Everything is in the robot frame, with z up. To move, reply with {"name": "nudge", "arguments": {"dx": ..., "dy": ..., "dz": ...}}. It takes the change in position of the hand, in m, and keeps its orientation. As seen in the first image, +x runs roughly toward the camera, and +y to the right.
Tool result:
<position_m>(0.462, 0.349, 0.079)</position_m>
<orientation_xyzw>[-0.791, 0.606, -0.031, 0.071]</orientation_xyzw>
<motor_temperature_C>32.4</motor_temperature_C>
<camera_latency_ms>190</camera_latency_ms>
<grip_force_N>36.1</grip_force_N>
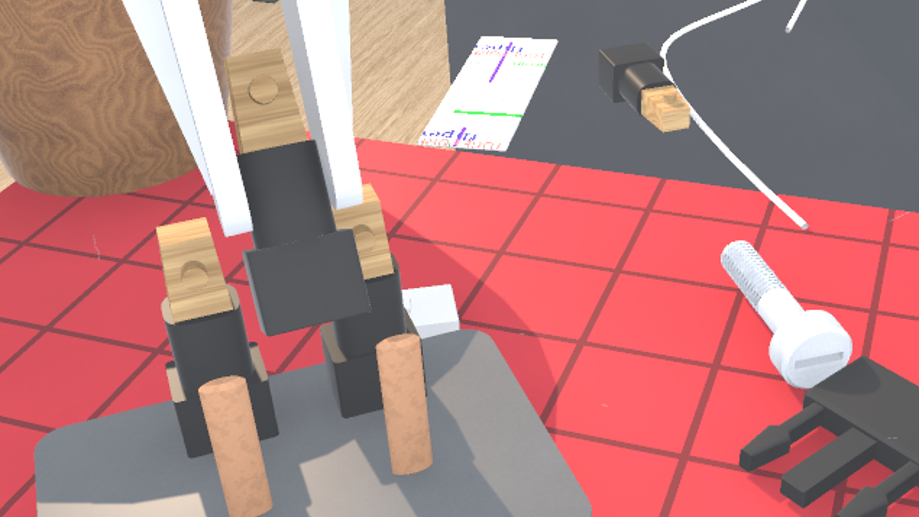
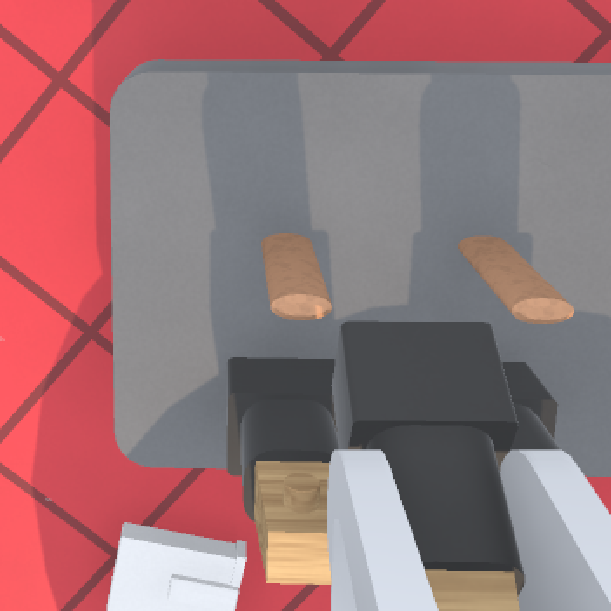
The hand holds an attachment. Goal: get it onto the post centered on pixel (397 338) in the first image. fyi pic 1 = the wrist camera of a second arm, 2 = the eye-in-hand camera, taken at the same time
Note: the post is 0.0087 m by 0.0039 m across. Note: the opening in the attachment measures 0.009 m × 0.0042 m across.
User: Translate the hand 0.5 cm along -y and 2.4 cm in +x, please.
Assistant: {"name": "nudge", "arguments": {"dx": 0.024, "dy": -0.005, "dz": 0.000}}

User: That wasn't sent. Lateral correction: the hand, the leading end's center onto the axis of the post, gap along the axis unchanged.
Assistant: {"name": "nudge", "arguments": {"dx": 0.001, "dy": 0.015, "dz": 0.000}}
